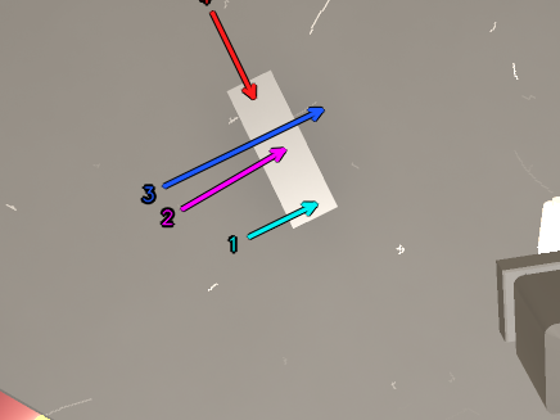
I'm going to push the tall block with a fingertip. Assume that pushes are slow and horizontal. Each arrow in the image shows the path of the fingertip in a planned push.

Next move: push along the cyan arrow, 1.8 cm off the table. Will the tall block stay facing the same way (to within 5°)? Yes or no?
No
